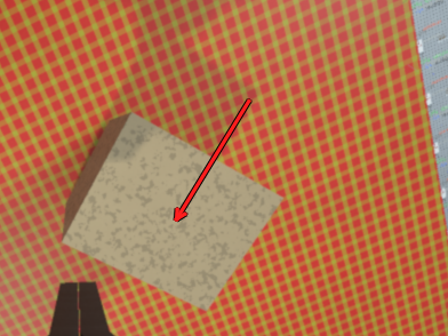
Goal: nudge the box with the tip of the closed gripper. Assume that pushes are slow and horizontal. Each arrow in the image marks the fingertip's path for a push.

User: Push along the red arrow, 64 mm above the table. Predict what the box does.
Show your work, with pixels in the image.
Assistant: The push goes from [249, 100] to [176, 219].
In the image, it goes mostly down.
The center of mass is at [150, 201]. Projected to the push's height, it's at [158, 208].
The push's line passes right of the center of mass.
Pushing down, right of the center of mass, turns it clockwise.
Answer: It slides, and turns clockwise by about 20° (seen from above).
